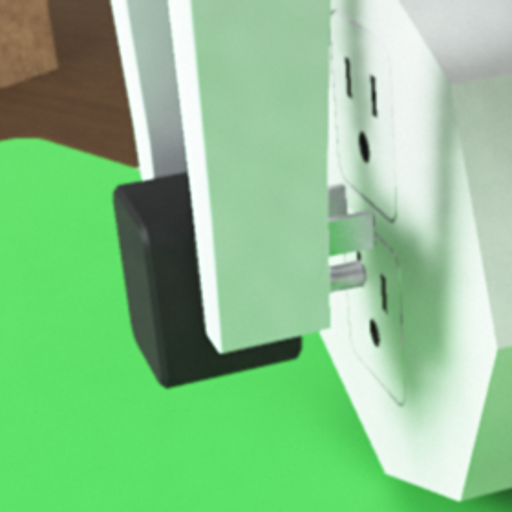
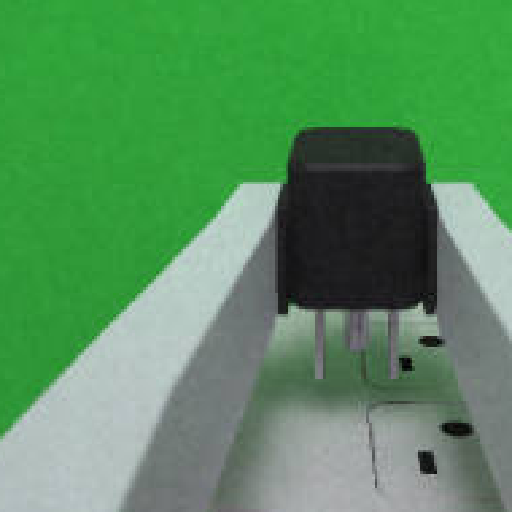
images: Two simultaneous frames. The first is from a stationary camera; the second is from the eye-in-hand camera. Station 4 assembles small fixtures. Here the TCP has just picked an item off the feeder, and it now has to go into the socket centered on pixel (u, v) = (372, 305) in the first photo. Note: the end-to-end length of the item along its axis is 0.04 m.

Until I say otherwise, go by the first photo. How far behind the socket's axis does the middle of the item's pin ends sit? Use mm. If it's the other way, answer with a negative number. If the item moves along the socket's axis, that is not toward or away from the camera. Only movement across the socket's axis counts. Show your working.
The first photo: tip at (361, 241), socket at (372, 305)
The second photo: tip at (356, 361), socket at (435, 352)
Let g be the gap along the axis, d the offset away from the first photo's camera, and s the offset downward in the first photo
s ≈ -11.7 mm
In the first photo it looks -0.3 mm out along the axis: 0.95 g + 0.31 d + 0.01 s = -0.3
In the second photo it looks -14.1 mm across the axis (right is positive): 0.84 d - 0.54 s = -14.1
Solving: g = 7.7 mm, d = -24.3 mm
=> -24.3
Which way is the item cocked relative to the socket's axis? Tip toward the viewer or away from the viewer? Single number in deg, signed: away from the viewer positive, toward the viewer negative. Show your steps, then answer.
If it were straight, the item would be seen about 72° from end-on
It's seen about 71° from end-on
Its rear end leans 72 - 71 = 1° toward the viewer, so its tip points away from the viewer
=> 1
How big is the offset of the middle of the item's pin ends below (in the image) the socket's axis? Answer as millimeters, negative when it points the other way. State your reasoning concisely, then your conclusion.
Tip at (361, 241), socket at (372, 305)
Gap along the axis ≈ 7.7 mm
Pushed straight in, it lands at (402, 233)
Its miss has a component of 64.4 px toward the top of the picture
Scale that way ≈ 5.5 px/mm
Offset = 64.4 / 5.5 = 11.7 mm
=> -11.7
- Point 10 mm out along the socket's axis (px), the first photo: (323, 316)
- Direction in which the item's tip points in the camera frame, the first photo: [0.93, -0.23, 0.29]
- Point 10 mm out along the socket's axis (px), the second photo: (436, 305)
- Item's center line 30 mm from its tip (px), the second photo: (356, 199)
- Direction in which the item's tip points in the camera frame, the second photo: [0.00, 0.98, 0.18]
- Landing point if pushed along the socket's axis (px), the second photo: (355, 401)
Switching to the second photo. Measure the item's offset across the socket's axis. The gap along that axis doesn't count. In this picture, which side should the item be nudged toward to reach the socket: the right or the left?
It should be nudged toward the right.
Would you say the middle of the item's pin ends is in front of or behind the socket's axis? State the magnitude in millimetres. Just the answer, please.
In front, 22.5 mm
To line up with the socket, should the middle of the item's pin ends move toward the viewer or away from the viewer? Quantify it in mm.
Away, 22.5 mm
